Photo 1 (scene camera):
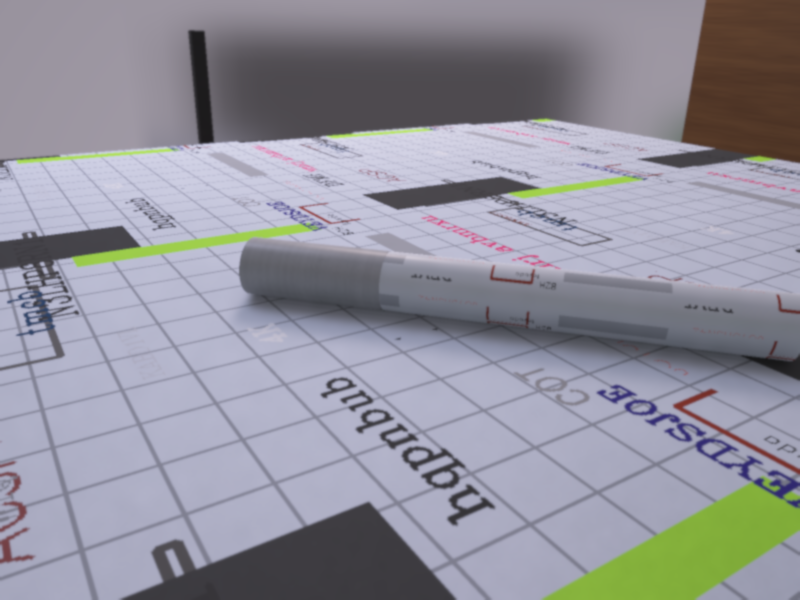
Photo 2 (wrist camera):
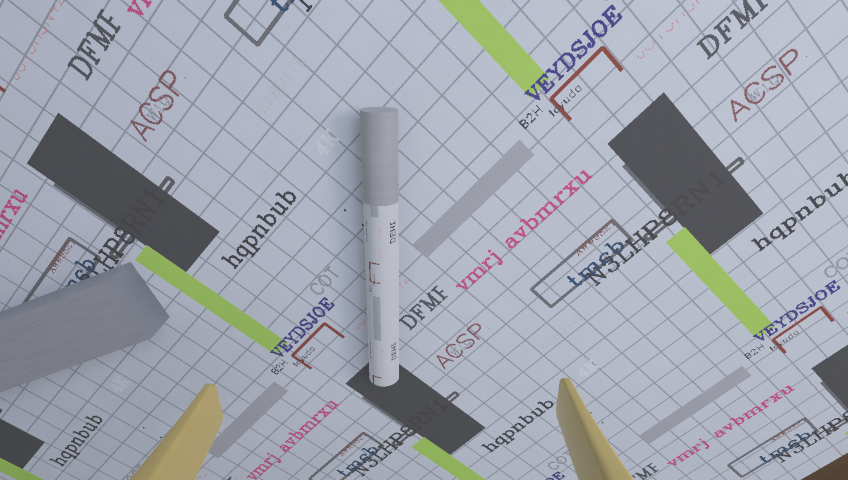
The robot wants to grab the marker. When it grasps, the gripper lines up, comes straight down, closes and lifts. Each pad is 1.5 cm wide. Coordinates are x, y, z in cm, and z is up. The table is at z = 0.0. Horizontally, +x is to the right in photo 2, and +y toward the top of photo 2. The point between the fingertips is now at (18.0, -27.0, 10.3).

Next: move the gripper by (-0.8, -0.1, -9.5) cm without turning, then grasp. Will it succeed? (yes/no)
yes

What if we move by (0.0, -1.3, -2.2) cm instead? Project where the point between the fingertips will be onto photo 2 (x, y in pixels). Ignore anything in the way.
(394, 383)

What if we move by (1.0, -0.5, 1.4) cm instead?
(424, 447)
